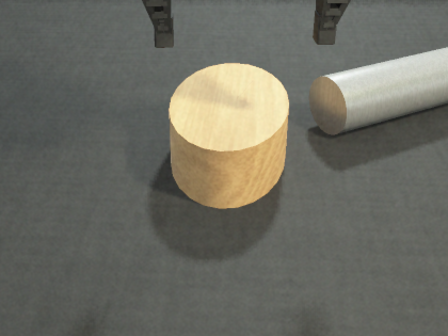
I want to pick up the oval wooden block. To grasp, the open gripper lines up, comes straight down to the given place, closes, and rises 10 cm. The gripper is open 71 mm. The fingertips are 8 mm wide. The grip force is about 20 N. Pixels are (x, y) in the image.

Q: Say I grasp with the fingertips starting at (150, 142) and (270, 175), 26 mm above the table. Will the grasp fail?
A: Yes.
